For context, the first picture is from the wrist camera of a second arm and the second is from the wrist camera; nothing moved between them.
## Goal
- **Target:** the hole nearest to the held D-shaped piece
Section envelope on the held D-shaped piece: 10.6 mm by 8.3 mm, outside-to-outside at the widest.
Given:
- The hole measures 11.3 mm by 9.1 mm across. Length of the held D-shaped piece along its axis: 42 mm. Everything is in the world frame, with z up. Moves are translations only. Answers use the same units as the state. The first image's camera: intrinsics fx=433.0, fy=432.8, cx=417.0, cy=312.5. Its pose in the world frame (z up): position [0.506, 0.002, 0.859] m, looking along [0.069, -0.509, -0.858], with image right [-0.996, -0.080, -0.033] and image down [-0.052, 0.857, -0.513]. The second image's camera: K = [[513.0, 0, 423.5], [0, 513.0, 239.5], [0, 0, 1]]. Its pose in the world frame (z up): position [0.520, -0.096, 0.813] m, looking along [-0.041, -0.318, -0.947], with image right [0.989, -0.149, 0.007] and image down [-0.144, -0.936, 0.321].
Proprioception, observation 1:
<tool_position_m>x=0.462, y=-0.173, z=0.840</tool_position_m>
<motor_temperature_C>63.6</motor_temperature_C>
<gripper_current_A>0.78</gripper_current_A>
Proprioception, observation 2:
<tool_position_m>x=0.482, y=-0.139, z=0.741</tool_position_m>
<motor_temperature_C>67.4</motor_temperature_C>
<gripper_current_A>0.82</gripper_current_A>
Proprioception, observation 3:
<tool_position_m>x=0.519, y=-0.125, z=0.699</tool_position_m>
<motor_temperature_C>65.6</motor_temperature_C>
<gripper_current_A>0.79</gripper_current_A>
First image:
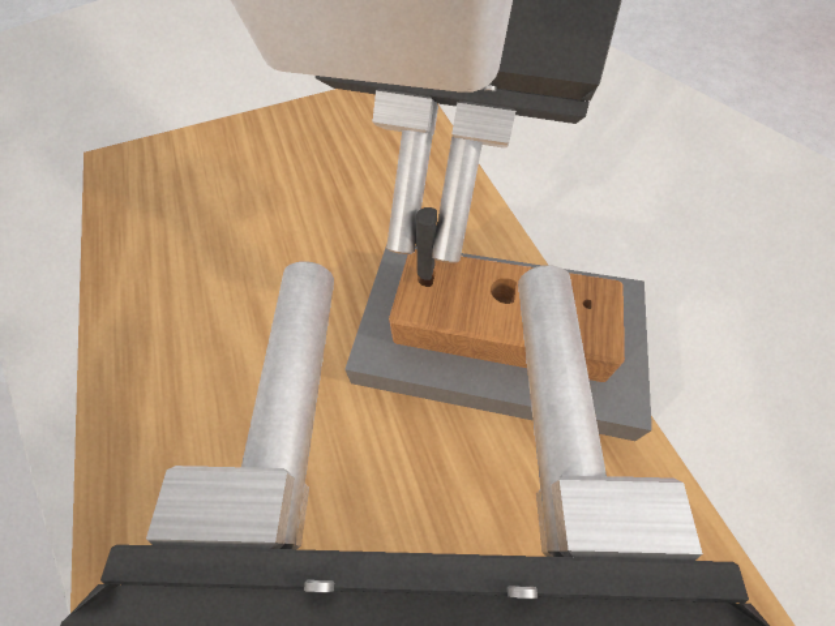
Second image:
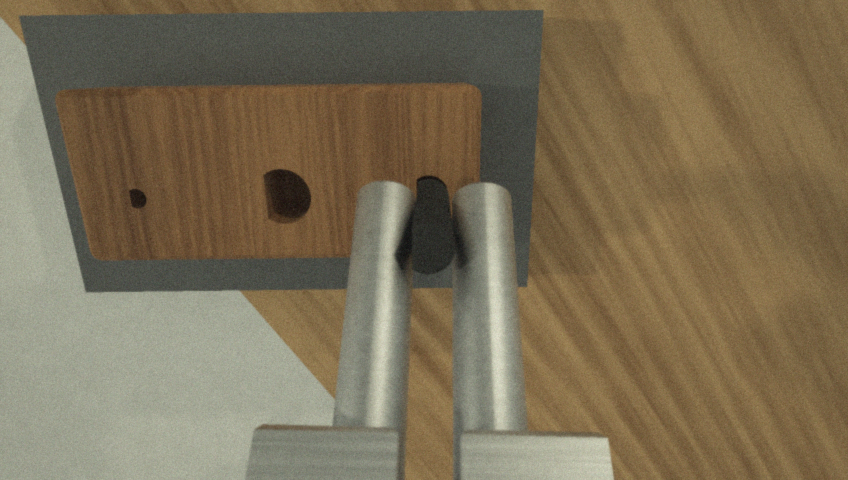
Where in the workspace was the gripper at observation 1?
x=0.462, y=-0.173, z=0.840
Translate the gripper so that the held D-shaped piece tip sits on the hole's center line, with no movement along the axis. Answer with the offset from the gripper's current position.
x=0.000, y=-0.001, z=0.000
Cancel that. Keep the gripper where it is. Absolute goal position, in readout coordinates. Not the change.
x=0.519, y=-0.125, z=0.699
